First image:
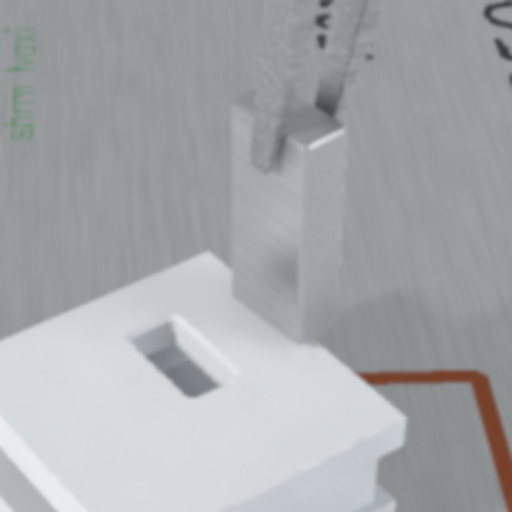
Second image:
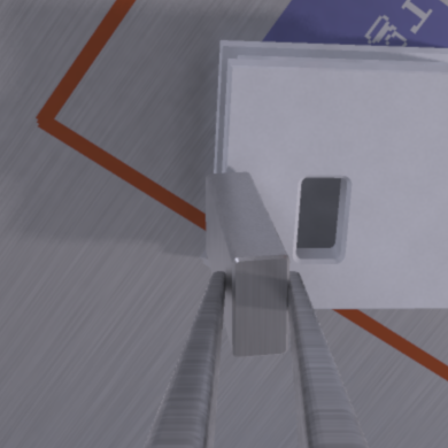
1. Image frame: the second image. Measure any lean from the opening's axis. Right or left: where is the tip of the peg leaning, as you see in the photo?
left

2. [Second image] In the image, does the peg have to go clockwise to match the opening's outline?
Yes.

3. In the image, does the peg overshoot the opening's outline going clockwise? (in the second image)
No.

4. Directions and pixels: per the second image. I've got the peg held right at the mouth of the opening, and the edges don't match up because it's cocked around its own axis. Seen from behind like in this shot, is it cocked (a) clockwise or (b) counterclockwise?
b

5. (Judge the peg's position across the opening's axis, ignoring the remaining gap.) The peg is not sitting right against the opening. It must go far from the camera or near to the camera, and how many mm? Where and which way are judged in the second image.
Far from the camera, by 10 mm.

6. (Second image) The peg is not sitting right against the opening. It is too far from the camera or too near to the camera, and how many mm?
Too near to the camera, by 10 mm.

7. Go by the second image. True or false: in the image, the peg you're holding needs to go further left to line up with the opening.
False

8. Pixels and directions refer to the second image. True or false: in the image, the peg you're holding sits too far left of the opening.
True
